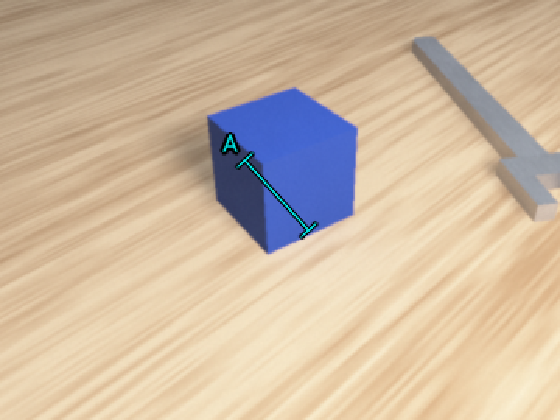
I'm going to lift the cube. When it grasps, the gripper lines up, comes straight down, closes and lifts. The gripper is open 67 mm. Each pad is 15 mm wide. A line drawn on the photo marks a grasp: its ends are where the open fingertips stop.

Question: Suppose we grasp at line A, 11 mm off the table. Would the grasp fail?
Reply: No
